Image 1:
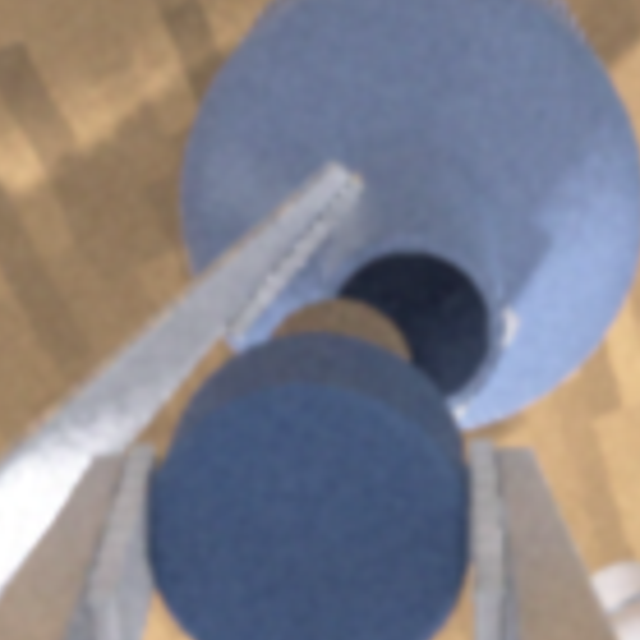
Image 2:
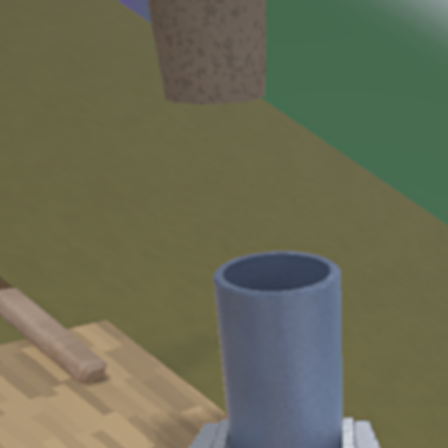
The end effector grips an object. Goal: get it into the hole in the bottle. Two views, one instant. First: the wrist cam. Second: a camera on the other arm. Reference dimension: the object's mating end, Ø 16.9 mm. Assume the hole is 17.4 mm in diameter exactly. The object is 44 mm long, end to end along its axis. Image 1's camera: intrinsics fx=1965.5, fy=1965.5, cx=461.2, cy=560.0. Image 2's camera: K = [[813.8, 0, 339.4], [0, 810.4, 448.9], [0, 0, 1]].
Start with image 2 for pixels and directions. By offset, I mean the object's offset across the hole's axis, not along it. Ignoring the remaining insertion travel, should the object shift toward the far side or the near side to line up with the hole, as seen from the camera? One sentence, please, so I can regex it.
It should shift toward the far side.
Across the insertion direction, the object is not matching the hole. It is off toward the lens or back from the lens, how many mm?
Toward the lens, 1.2 mm.
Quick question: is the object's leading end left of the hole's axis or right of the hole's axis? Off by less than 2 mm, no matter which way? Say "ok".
left
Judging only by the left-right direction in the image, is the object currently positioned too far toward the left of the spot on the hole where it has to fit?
Yes
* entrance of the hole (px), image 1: (409, 330)
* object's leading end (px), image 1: (335, 373)
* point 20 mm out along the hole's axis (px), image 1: (407, 385)
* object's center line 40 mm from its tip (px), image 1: (311, 526)
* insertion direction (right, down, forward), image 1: [-0.02, -0.37, 0.93]
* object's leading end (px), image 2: (215, 95)
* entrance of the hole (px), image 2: (276, 271)
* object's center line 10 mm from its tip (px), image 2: (208, 15)
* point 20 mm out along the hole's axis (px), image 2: (269, 141)
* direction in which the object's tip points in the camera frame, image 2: [0.01, 0.85, 0.53]
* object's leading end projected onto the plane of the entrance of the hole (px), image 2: (231, 276)
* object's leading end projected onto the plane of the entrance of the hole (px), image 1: (346, 301)
